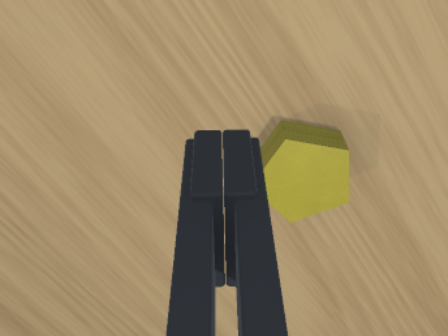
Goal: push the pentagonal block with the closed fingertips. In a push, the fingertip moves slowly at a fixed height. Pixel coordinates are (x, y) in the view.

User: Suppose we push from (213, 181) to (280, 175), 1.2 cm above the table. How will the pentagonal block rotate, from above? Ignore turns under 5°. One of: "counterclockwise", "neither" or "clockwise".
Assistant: neither

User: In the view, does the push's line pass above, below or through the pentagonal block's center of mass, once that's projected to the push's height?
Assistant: Through it

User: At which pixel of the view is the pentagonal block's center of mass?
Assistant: (301, 170)

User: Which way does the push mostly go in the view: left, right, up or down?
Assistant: right
